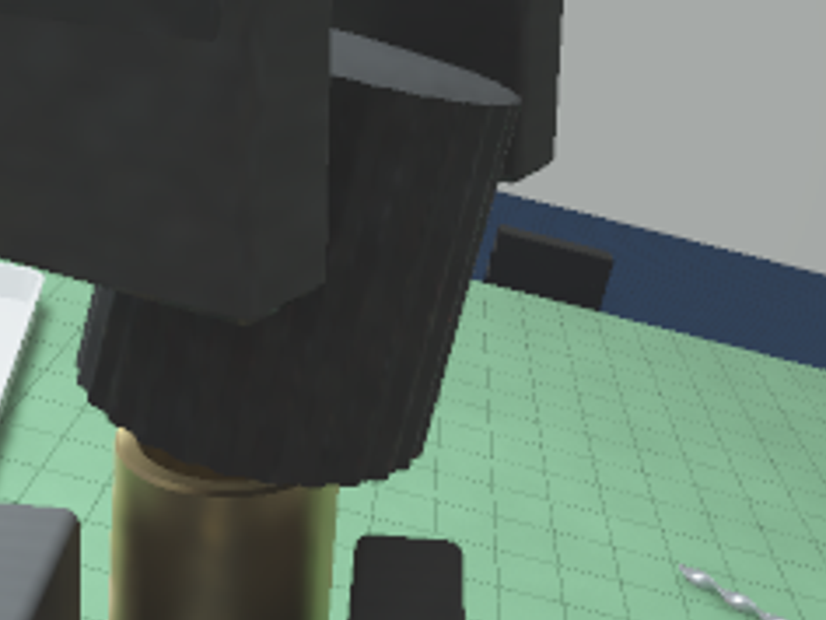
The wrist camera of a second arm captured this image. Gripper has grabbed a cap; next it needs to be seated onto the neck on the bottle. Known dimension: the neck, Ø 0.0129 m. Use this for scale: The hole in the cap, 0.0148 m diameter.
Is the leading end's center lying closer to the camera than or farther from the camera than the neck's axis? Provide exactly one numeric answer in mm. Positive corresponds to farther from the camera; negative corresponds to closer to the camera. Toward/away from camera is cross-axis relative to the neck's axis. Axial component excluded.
-3
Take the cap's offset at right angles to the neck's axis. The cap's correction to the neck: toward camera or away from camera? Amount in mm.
Away from camera, 3 mm.
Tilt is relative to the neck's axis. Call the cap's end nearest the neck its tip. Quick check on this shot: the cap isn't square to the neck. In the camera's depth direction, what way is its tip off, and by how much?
Toward the camera, 2°
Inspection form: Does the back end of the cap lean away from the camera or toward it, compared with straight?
The back end leans 2° away from the camera.
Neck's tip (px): (230, 433)
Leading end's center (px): (254, 394)
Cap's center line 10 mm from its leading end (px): (299, 220)
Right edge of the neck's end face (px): (342, 436)
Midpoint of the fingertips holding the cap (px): (295, 200)
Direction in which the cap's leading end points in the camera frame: [-0.26, 0.96, 0.12]
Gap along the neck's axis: 4 mm
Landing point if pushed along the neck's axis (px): (250, 460)
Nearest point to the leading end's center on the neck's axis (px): (233, 370)
